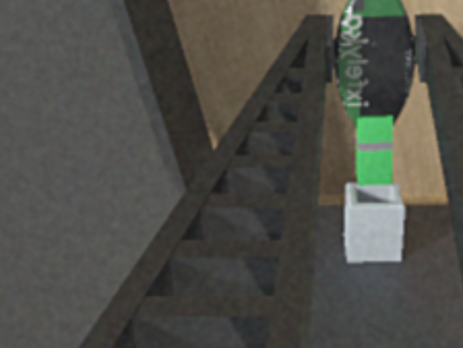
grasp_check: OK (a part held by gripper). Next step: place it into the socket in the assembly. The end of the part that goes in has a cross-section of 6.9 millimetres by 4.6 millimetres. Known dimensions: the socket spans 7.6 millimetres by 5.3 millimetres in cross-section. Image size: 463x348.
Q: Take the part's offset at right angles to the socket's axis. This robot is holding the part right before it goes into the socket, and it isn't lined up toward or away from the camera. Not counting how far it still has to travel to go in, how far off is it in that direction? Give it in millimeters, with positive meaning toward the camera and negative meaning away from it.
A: -1.9 mm
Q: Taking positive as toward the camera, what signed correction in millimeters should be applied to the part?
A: +1.9 mm
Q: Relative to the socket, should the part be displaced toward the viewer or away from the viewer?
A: Toward the viewer
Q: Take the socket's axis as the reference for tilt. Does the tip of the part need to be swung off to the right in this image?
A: No.
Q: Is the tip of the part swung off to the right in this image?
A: Yes.
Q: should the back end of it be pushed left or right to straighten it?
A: right
